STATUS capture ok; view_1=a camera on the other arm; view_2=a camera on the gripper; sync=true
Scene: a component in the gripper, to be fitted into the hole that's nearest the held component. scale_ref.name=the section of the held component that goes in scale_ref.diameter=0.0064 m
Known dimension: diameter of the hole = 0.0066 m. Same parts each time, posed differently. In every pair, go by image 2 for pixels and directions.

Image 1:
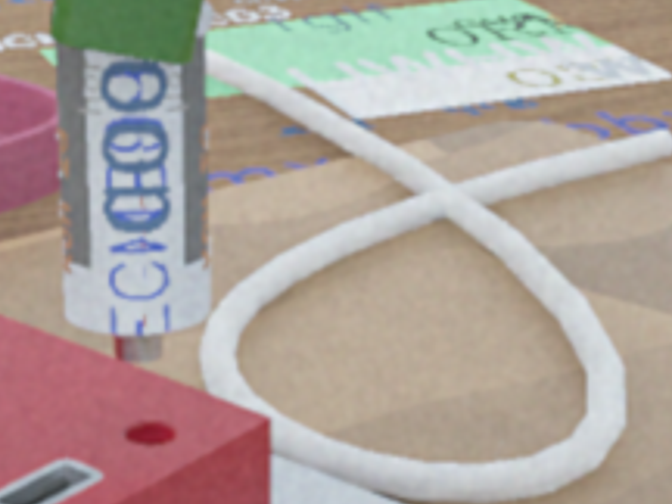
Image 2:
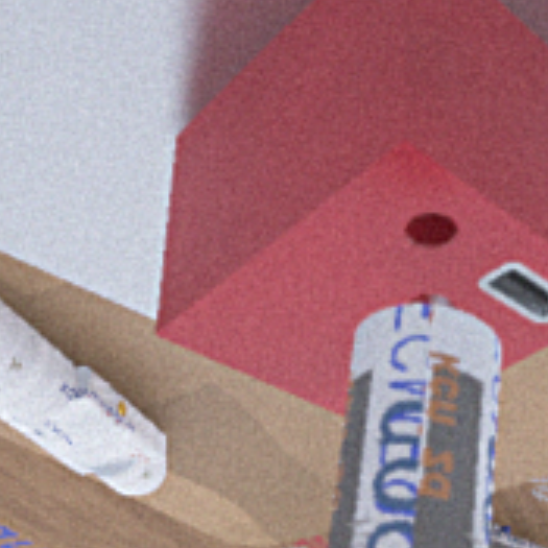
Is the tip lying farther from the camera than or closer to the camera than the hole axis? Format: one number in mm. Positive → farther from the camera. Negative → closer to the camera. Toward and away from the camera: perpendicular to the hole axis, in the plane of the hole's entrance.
1
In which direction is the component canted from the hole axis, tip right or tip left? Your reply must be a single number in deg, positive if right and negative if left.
6
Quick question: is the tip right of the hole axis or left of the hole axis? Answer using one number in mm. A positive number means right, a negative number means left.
0
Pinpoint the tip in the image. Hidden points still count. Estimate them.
(431, 308)
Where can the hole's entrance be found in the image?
(431, 232)
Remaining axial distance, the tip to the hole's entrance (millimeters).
11 mm

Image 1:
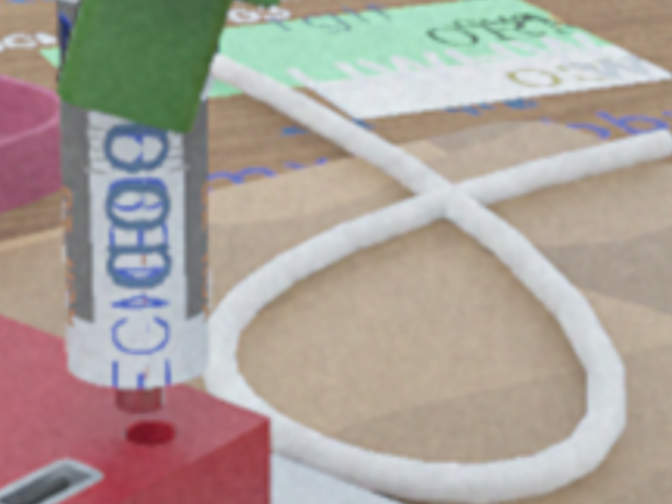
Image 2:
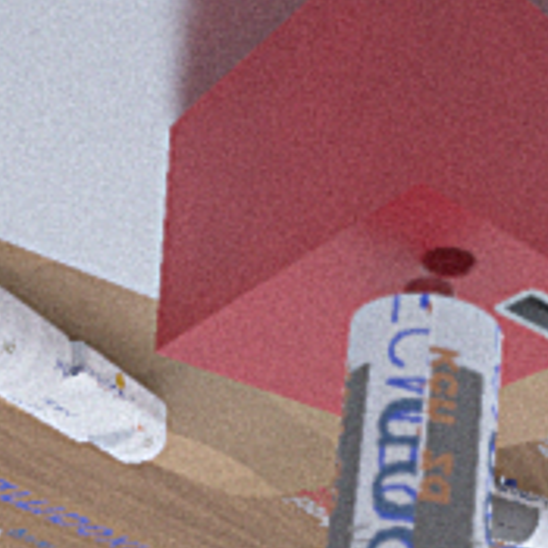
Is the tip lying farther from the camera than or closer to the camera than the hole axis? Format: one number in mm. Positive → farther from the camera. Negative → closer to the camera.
1
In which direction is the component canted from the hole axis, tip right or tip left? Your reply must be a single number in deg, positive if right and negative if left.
5
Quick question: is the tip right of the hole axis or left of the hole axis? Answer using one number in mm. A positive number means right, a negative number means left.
-2
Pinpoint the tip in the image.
(430, 290)
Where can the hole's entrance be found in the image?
(447, 263)
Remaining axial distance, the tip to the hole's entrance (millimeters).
3 mm

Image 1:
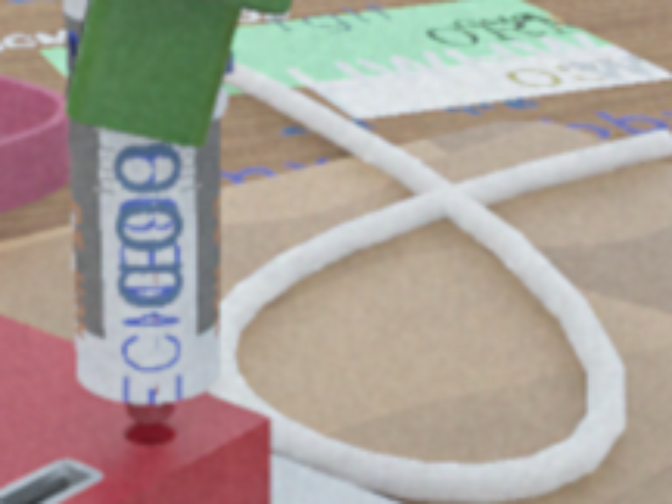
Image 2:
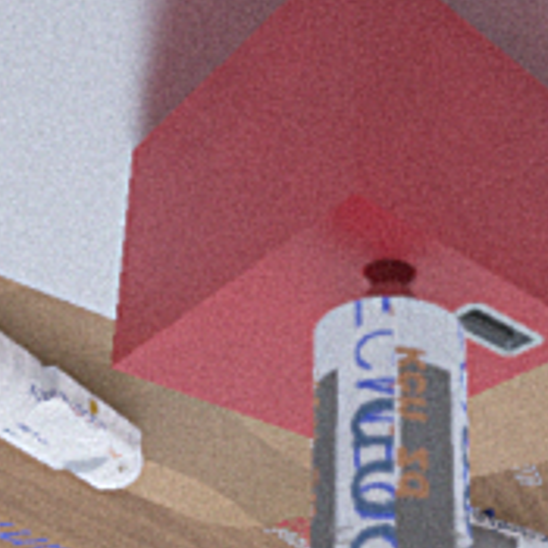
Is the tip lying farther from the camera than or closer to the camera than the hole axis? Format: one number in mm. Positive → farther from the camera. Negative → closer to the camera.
0
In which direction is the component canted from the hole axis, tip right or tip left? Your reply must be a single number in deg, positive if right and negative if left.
0
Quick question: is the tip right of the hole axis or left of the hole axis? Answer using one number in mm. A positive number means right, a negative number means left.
0
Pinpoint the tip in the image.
(389, 296)
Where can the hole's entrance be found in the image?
(389, 275)
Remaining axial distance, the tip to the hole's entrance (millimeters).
3 mm
